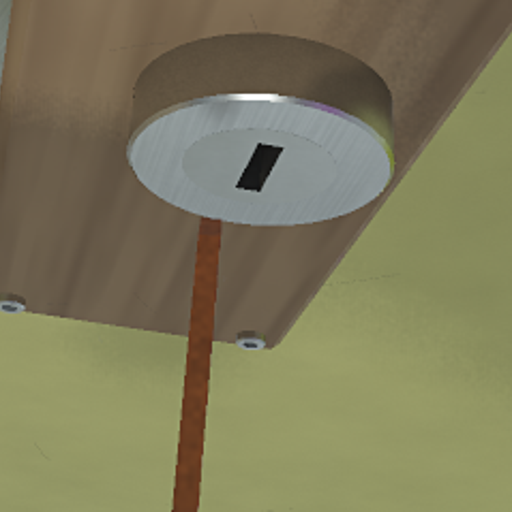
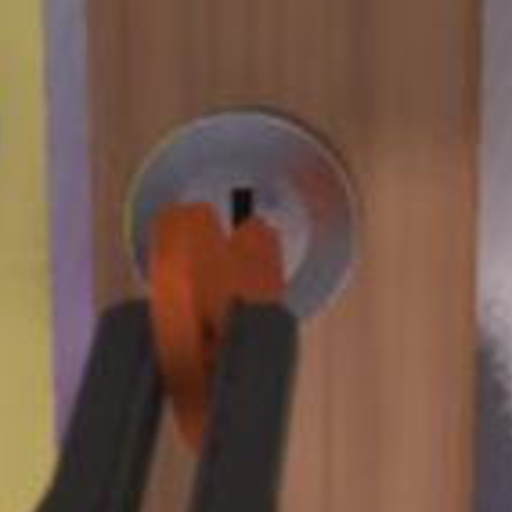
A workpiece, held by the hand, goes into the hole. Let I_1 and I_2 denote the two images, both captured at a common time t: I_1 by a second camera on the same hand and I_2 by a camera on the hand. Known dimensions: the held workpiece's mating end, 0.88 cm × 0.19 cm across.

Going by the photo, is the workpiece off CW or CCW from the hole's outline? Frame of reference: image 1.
It's off 11° CCW.

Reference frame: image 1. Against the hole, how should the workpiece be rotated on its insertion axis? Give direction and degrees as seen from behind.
Clockwise 11°

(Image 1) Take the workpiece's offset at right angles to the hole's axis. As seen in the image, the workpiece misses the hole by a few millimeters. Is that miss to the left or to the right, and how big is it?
To the left, 4 mm

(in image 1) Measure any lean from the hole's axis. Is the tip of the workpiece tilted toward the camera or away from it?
toward

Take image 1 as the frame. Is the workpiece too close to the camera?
Yes.

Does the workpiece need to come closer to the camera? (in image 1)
No.

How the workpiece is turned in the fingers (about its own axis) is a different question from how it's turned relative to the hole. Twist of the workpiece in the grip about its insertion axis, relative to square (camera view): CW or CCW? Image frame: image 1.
CCW

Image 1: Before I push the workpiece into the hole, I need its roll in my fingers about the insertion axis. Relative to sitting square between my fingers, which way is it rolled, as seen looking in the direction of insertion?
Counterclockwise

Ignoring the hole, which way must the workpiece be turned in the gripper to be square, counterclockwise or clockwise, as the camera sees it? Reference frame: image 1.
It must be turned clockwise in the gripper.
